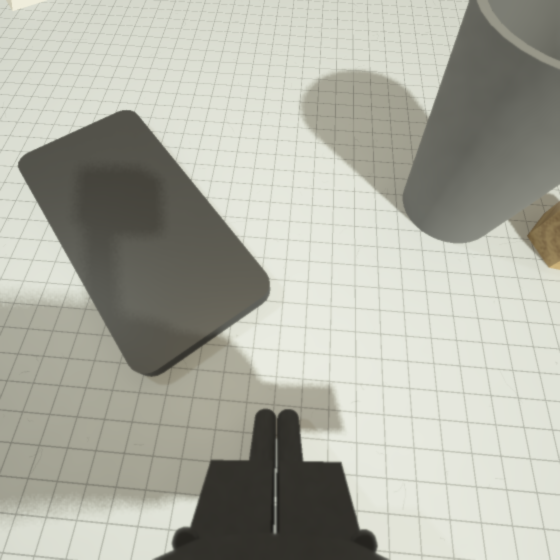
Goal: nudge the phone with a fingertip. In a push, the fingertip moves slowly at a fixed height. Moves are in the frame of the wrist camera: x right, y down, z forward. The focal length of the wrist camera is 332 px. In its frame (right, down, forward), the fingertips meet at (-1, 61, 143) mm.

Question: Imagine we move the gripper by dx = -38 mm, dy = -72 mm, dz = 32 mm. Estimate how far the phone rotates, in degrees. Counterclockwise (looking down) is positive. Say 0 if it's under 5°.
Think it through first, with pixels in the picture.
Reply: The push goes from (276, 422) to (204, 260).
In the picture, it goes mostly up.
The center of mass is at (137, 222).
The push's line passes right of the center of mass.
Pushing up, right of the center of mass, turns it counterclockwise.
Answer: 8
